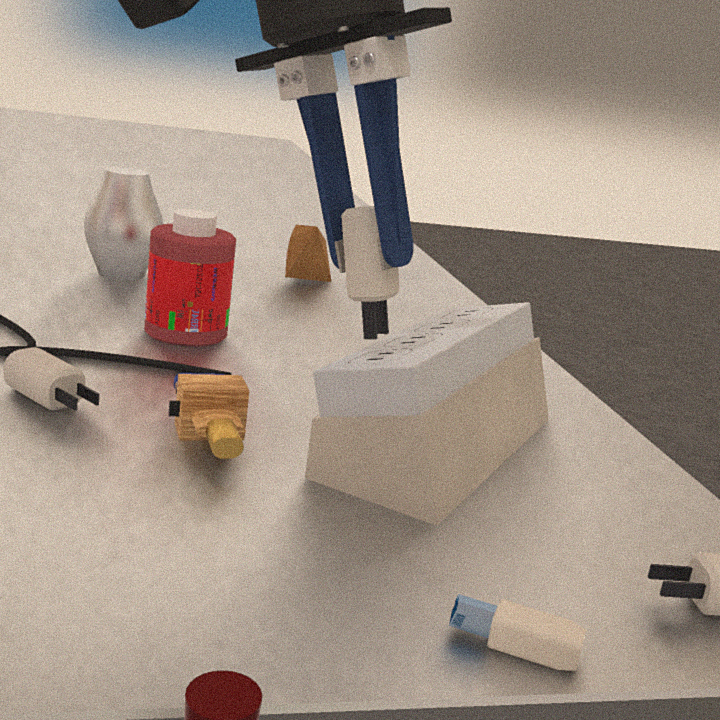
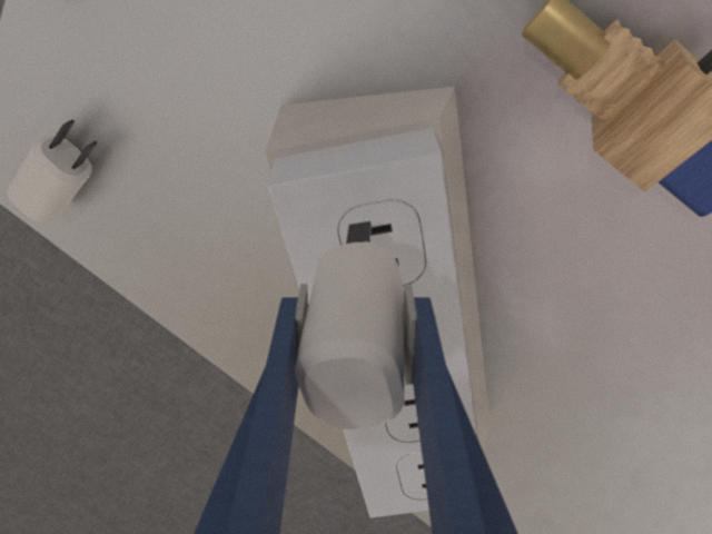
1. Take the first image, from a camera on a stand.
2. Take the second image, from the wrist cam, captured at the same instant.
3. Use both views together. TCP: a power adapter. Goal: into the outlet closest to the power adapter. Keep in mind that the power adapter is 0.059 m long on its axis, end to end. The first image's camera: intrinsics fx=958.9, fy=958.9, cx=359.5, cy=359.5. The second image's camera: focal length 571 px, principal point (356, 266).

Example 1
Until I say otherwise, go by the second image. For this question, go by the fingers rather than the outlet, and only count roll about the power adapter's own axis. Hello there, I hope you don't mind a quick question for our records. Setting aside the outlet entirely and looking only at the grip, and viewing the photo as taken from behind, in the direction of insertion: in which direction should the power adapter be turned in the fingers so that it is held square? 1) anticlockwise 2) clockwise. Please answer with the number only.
2
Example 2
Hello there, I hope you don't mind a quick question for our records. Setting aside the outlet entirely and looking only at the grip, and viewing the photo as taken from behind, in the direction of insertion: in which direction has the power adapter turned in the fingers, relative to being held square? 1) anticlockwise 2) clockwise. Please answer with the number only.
1
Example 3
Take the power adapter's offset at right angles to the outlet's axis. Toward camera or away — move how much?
8.6 mm away from the camera.
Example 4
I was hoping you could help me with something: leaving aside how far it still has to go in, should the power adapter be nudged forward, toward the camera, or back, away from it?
back
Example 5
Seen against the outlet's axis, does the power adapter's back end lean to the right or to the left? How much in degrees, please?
5° left
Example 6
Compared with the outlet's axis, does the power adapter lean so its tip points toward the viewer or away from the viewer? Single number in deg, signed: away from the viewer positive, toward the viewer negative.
-1
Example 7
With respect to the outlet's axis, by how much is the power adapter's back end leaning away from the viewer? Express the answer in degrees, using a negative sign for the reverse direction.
1
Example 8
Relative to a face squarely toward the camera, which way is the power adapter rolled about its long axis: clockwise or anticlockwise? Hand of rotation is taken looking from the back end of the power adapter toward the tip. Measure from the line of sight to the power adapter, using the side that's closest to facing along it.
anticlockwise
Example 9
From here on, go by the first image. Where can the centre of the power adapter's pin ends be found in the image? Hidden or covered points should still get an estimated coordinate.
(376, 336)
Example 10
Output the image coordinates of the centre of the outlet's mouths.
(380, 356)
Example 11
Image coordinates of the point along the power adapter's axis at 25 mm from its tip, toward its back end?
(372, 283)
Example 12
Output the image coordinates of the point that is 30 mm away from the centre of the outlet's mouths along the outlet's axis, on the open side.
(371, 293)
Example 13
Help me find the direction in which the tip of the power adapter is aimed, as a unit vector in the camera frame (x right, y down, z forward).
[0.07, 0.98, 0.21]
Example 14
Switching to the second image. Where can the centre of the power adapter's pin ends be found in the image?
(365, 243)
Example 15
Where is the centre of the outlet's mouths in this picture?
(382, 247)
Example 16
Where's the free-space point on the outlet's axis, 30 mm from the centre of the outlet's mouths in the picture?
(388, 304)
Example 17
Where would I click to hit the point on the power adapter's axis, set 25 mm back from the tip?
(359, 294)
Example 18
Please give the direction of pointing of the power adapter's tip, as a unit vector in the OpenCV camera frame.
[0.07, -0.56, 0.83]
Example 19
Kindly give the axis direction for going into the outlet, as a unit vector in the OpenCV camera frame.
[-0.01, -0.54, 0.84]
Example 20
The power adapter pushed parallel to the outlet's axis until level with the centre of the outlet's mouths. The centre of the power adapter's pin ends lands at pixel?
(364, 224)
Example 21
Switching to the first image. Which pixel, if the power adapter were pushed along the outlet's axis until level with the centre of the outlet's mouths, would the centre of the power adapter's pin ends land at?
(379, 360)
